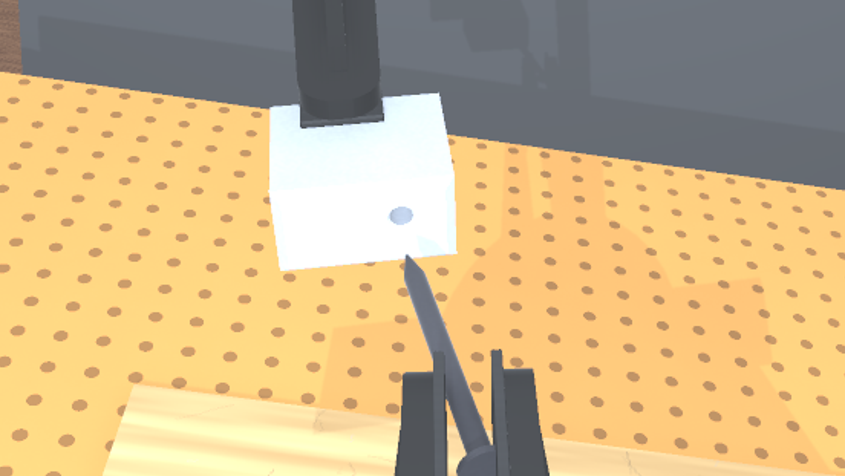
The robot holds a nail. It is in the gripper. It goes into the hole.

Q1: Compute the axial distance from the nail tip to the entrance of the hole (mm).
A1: 12.0
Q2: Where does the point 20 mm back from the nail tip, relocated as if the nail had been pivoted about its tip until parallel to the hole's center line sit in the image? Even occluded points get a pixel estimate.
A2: (419, 356)
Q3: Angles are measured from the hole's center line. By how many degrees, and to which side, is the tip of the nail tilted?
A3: 9° to the left
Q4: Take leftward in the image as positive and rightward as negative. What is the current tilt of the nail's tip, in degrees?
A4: 9°
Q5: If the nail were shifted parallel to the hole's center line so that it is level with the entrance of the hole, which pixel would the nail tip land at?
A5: (400, 203)
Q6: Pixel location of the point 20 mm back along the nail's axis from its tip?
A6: (443, 353)
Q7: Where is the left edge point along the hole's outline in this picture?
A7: (389, 219)
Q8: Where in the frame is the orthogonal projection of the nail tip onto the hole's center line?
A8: (407, 269)
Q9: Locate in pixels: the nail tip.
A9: (406, 255)
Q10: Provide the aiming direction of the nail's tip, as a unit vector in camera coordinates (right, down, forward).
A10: [-0.29, -0.55, 0.78]
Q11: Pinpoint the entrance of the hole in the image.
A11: (401, 217)
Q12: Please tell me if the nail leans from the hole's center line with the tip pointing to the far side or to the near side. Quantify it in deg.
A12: 1° to the near side
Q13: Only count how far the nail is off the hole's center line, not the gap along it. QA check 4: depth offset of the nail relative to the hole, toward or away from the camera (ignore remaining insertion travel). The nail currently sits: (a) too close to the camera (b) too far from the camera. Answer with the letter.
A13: a
